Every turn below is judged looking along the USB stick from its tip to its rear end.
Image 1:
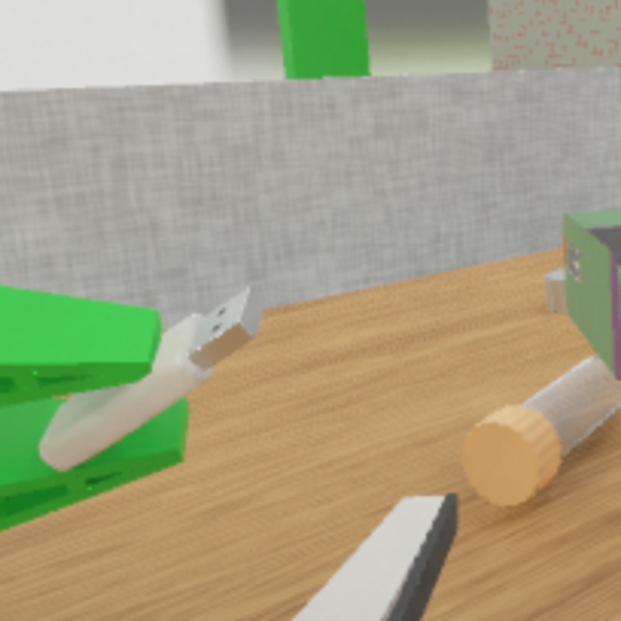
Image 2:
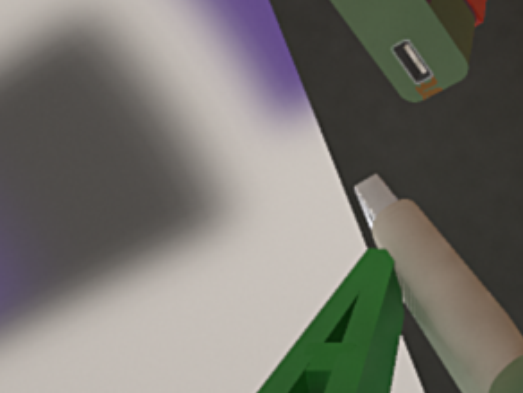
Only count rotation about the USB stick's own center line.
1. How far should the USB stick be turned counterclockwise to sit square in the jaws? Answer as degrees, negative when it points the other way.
14.1
